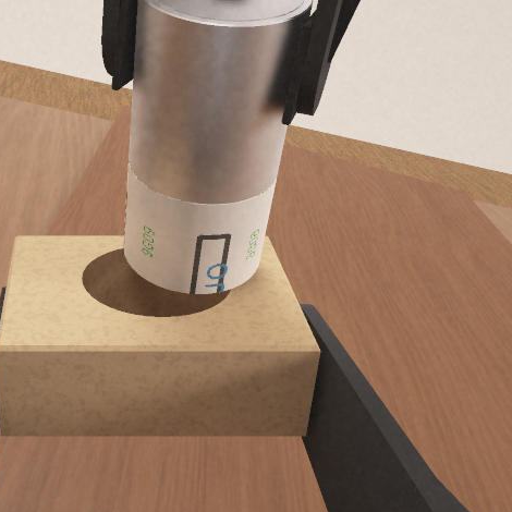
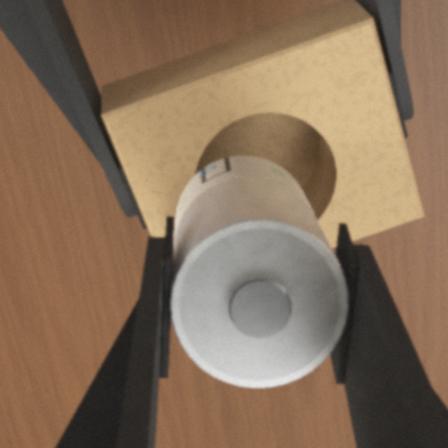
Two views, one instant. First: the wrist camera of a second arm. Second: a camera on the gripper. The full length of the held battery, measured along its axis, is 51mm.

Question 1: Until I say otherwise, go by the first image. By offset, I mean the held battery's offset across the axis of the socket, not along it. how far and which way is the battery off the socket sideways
6.2 mm right
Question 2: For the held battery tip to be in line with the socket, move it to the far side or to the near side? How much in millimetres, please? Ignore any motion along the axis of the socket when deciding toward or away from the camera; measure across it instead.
5.7 mm to the near side
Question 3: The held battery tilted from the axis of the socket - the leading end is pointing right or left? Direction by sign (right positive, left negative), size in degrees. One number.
-2
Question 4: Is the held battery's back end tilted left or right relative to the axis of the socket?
right
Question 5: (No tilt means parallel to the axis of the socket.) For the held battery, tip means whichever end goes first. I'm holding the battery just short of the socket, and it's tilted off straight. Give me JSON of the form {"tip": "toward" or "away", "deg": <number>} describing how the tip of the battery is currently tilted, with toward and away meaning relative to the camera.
{"tip": "away", "deg": 12}
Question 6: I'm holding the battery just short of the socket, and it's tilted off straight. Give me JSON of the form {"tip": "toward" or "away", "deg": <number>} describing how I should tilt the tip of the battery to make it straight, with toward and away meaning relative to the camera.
{"tip": "toward", "deg": 12}
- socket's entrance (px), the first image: (156, 278)
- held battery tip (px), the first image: (191, 250)
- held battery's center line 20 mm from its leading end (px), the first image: (202, 160)
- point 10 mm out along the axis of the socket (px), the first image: (158, 230)
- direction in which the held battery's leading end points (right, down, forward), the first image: [-0.02, 0.75, 0.66]
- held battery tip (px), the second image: (242, 221)
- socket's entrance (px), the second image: (266, 181)
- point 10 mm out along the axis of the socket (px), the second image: (274, 201)
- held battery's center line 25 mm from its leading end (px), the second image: (249, 257)
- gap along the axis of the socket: 3.4 mm
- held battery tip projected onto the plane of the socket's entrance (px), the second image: (240, 213)
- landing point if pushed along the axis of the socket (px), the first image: (190, 266)
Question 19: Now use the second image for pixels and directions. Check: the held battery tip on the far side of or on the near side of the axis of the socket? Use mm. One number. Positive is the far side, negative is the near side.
4.9
